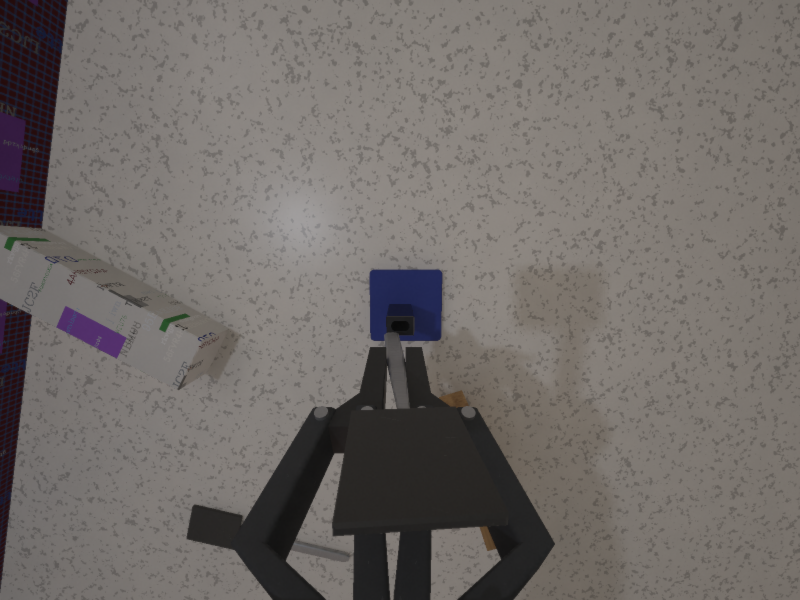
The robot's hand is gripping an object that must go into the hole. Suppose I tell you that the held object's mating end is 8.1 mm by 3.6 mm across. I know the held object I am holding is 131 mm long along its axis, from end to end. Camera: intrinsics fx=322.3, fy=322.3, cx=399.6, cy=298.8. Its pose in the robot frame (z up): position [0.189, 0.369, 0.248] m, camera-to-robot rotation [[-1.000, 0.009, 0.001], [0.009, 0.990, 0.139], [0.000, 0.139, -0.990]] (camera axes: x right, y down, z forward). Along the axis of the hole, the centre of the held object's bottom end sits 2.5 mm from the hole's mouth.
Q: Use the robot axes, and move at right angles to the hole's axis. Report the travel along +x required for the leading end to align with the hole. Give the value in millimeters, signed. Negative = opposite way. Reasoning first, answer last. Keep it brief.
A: Move right ≈ 5.1 mm, along [-1.00, 0.01, 0.00]
Move toward the bottom of the picture ≈ -4.1 mm, along [0.01, 1.00, 0.00]
x: 5.1 × -1.0 + -4.1 × 0.01 = -5.1 mm
So: -5.1
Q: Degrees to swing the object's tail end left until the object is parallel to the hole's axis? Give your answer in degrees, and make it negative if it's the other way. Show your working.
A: Leading end at (391, 334)
50 mm back along its center line: (396, 363)
If it were straight, that would be at (388, 363)
The difference has a component of 8.0 px right
At about 2.4 px/mm, that's 8.0 / 2.4 = 3.3 mm
Its tail end leans asin(3.3 / 50) = 4° that way, so its leading end points left
So: 4
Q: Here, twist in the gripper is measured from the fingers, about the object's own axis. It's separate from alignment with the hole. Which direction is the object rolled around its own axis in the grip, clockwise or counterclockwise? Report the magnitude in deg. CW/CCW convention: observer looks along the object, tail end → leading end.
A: 1° counterclockwise
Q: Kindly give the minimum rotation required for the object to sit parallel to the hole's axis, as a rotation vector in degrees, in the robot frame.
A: [0, 4, 0]
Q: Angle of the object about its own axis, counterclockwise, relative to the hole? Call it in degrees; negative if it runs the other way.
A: 1
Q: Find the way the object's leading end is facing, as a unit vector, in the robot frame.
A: [0.07, 0.00, -1.00]
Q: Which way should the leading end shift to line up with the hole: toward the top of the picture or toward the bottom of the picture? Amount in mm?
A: 4.1 mm up
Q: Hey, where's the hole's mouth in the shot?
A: (400, 326)
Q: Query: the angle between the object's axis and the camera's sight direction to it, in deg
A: 14
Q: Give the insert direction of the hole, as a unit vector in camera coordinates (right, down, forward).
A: [0.00, -0.14, 0.99]
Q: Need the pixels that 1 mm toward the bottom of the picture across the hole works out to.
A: 1.7
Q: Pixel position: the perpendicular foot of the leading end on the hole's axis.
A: (400, 326)
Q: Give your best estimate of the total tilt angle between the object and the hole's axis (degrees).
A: 4
